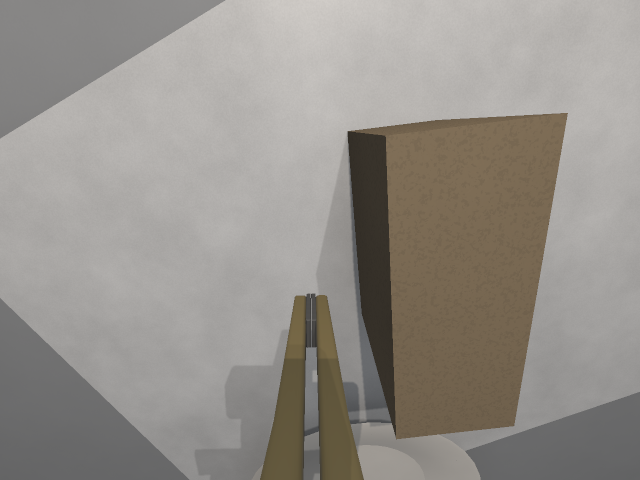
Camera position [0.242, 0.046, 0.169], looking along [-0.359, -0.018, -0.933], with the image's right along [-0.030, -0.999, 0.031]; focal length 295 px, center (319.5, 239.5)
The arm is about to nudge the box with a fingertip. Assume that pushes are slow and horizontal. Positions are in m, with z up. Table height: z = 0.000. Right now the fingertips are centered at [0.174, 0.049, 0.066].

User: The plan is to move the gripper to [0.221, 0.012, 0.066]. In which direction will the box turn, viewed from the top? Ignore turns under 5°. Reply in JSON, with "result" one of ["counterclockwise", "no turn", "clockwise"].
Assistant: {"result": "clockwise"}
